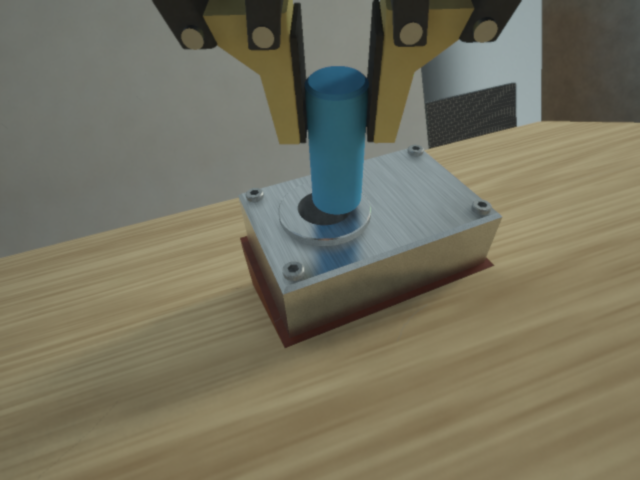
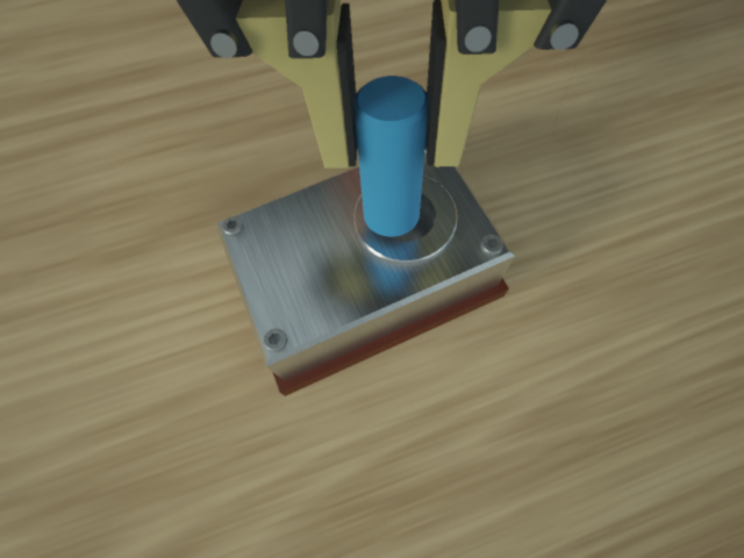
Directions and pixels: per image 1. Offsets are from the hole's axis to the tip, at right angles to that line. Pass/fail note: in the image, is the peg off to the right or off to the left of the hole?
Off to the right
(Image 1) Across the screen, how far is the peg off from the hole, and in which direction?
4 mm to the right
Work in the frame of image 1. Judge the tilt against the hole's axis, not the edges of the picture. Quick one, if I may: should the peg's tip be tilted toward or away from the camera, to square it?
Toward
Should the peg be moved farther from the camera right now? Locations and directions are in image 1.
No
